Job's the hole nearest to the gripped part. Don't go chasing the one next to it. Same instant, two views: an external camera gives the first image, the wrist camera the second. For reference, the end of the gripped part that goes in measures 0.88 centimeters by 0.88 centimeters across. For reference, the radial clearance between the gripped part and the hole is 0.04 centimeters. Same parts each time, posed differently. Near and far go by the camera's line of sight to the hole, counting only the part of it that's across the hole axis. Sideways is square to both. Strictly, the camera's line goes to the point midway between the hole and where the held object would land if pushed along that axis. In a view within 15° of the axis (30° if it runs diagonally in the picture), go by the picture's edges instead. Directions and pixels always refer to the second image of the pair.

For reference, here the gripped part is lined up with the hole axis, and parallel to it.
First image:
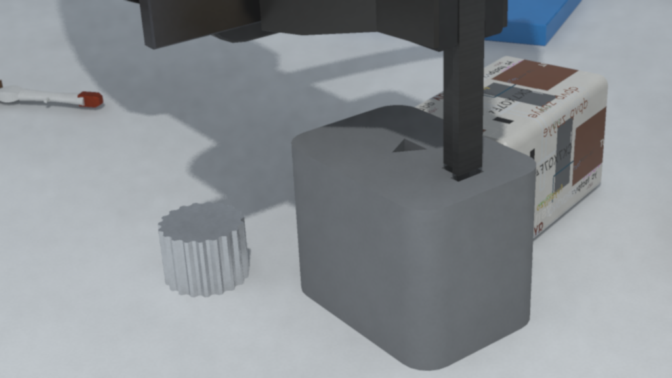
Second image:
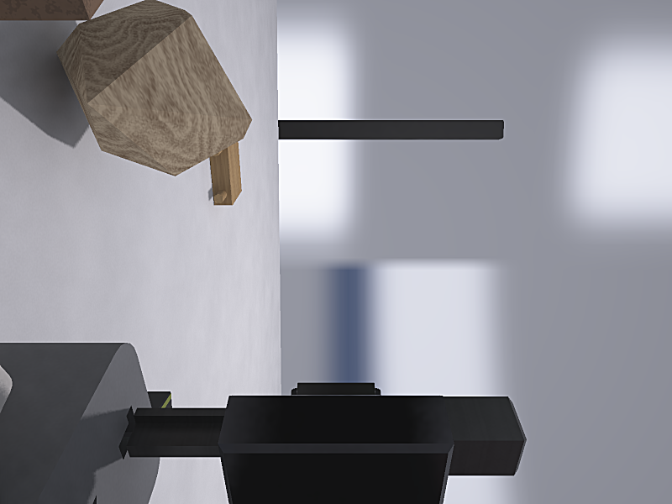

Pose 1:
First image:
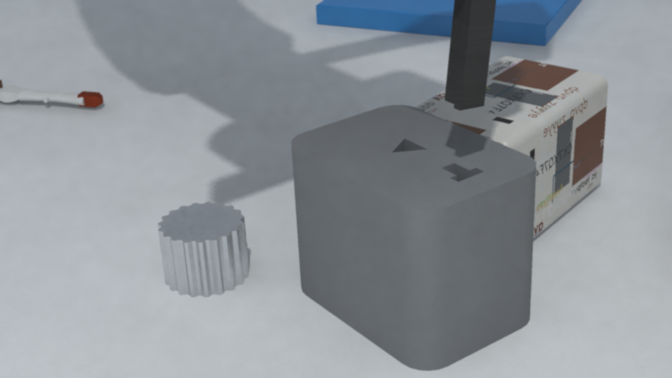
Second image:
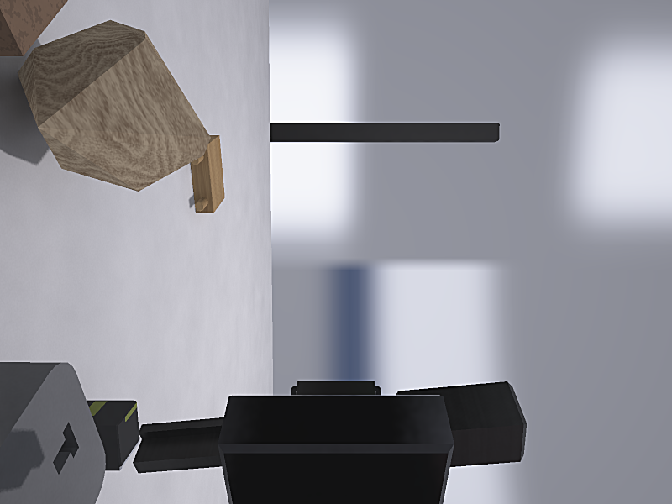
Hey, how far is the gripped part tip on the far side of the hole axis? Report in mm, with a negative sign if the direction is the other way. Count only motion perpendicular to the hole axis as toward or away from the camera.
-1.8

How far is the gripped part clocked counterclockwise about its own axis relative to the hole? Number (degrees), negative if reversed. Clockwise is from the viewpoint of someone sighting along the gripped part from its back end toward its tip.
0.0

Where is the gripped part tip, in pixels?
(141, 451)

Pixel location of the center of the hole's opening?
(65, 451)

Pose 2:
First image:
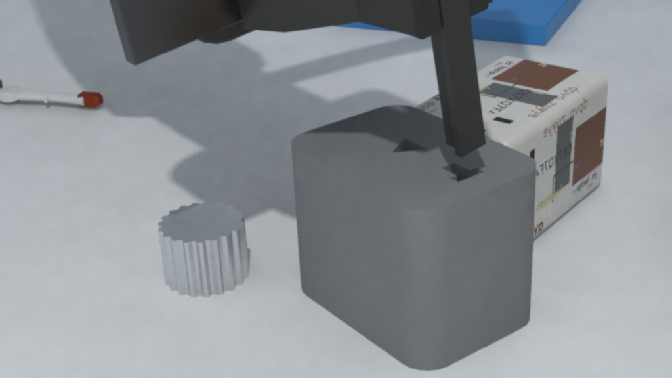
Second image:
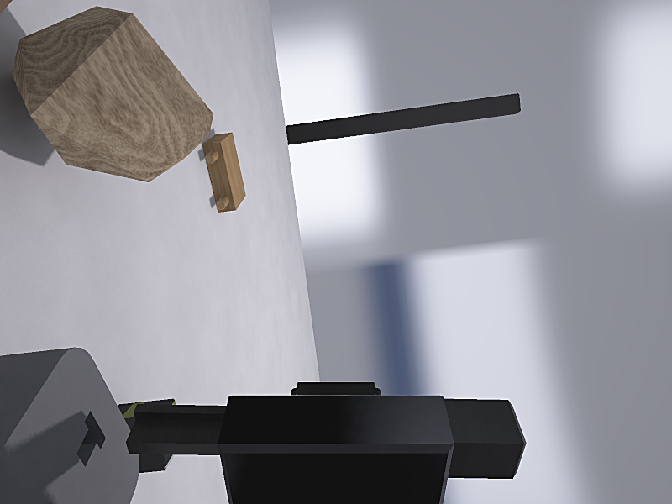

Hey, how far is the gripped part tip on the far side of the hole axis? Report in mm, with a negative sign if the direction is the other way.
2.9

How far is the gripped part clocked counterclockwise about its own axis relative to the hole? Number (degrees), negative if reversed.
0.0

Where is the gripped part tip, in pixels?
(134, 432)

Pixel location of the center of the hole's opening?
(89, 441)

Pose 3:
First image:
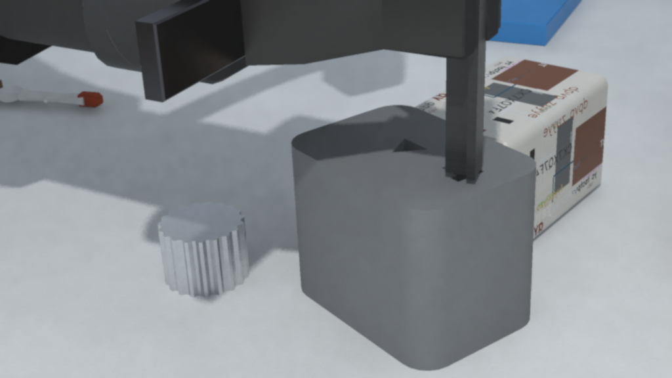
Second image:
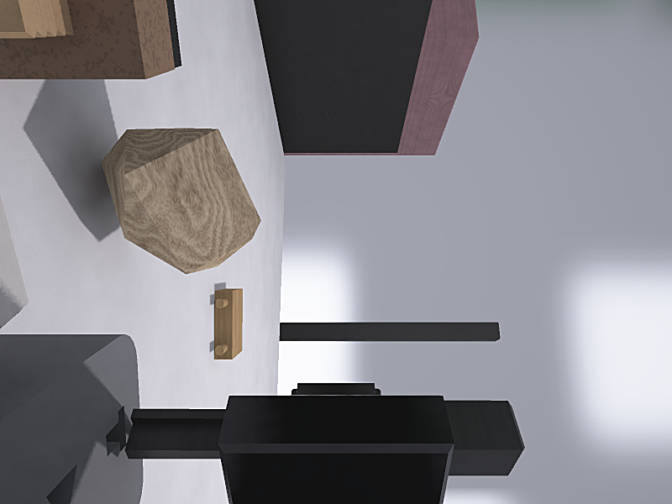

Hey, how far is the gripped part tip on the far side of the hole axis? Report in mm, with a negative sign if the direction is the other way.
4.2

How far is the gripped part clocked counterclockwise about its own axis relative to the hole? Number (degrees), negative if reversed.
33.7

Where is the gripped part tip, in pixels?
(132, 436)

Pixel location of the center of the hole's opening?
(116, 435)
